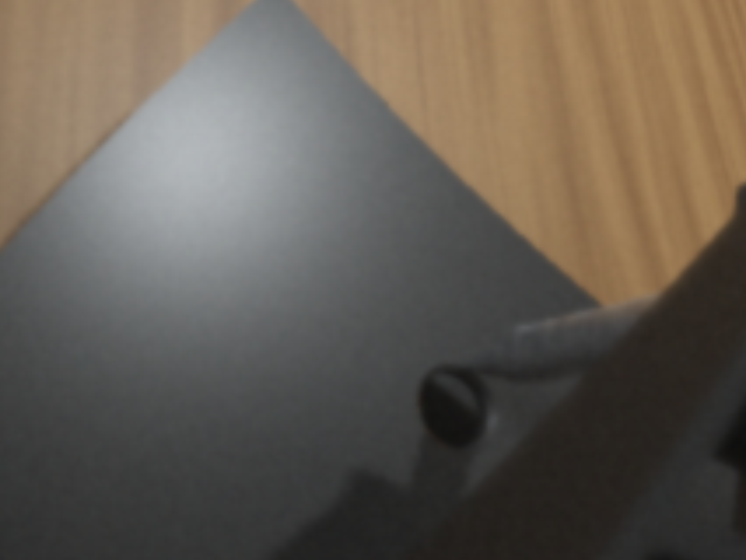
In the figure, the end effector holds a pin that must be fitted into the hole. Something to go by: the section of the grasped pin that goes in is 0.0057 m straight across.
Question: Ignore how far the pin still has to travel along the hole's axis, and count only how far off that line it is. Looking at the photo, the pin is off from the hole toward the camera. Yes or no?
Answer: No
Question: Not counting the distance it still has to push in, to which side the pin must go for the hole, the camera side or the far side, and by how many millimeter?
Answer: To the camera side, 3 mm.
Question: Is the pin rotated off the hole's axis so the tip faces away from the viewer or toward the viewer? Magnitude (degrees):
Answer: 4° toward
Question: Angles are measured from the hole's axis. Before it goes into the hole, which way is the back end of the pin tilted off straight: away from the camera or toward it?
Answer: The back end is tilted 4° away from the camera.
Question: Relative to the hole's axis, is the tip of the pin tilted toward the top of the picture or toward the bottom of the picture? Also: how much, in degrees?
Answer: 4° up
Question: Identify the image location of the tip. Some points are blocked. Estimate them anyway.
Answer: (469, 366)
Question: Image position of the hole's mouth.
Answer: (457, 408)
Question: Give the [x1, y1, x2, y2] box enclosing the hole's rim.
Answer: [422, 370, 491, 448]
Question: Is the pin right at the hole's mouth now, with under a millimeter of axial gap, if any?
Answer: yes
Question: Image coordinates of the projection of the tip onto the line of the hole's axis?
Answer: (458, 408)
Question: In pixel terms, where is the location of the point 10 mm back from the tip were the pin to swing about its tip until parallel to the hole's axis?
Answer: (528, 349)
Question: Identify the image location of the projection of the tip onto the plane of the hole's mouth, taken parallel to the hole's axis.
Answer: (468, 367)
